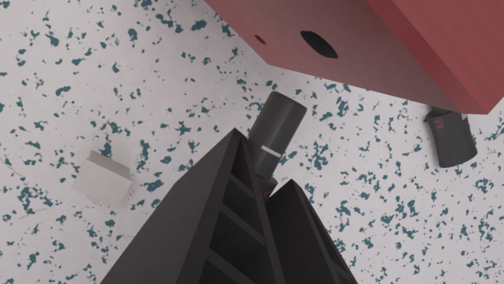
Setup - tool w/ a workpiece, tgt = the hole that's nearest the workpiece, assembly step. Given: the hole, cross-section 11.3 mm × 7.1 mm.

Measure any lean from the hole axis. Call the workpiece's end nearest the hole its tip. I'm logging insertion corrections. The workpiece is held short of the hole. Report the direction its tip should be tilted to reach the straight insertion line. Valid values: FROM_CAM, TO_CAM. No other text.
FROM_CAM
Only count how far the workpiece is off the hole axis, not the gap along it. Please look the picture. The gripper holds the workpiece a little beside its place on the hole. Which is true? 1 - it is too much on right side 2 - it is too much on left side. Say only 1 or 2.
1
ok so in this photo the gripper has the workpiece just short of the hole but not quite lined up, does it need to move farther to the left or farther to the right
farther to the left
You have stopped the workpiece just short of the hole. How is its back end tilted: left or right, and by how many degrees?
Right, 14°
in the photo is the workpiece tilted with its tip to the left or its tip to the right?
left
